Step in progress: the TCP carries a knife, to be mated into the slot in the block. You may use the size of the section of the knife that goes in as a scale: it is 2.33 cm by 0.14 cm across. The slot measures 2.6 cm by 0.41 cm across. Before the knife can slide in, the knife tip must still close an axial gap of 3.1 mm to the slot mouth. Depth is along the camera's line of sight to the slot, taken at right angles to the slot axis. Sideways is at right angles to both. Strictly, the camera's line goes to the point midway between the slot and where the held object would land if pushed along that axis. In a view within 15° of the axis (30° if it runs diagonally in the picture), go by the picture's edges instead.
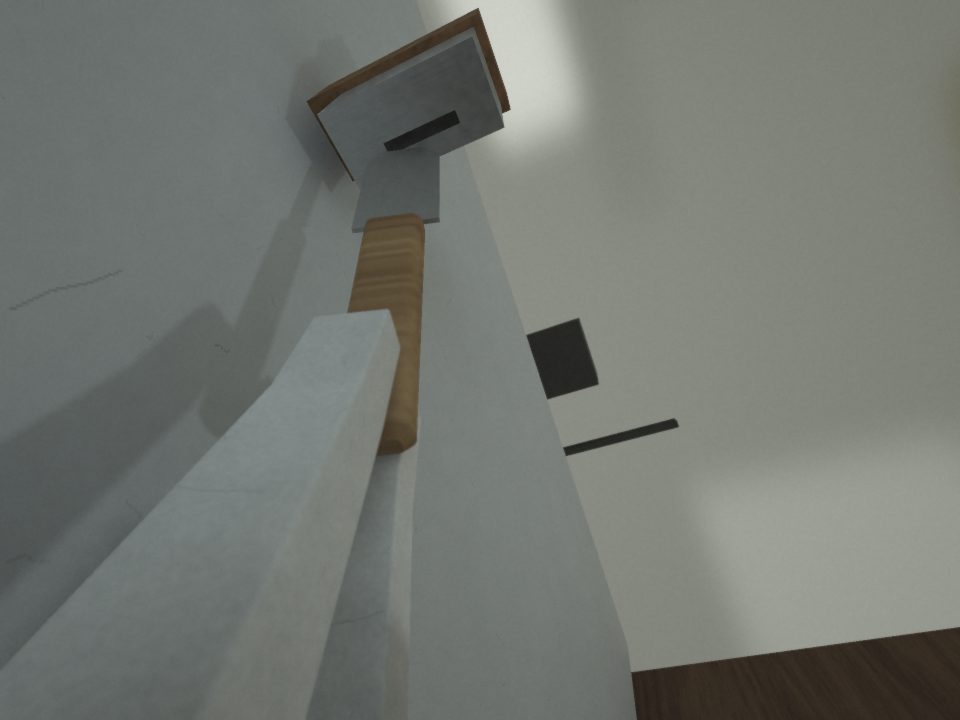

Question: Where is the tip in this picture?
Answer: (404, 150)
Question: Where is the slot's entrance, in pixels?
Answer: (421, 133)
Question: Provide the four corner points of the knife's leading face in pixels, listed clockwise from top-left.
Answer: (383, 152), (425, 146), (425, 148), (384, 154)
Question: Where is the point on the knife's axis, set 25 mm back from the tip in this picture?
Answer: (400, 187)
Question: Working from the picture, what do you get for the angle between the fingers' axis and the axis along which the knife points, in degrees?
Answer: 8.7
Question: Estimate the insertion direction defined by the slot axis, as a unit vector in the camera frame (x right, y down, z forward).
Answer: [0.00, -0.63, 0.78]
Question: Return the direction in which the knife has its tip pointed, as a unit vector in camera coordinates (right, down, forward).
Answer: [-0.06, -0.73, 0.68]
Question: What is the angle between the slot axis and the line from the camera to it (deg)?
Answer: 14.9
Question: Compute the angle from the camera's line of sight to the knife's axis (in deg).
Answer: 23.7
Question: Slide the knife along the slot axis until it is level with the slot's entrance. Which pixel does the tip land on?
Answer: (405, 147)
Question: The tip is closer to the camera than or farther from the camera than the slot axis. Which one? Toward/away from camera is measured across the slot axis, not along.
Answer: farther
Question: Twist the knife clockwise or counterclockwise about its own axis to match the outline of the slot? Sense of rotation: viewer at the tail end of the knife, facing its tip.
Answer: counterclockwise
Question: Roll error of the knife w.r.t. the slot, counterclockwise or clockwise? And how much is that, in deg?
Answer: 16.2 degrees clockwise
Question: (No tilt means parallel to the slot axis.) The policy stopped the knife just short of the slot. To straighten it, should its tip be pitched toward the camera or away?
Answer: Its tip should be pitched away from the camera.
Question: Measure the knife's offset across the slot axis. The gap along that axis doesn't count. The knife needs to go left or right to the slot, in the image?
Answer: Right
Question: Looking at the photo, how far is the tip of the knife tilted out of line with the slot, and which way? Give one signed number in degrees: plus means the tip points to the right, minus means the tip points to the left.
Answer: -6.6°
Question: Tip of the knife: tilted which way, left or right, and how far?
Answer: 6.6° to the left
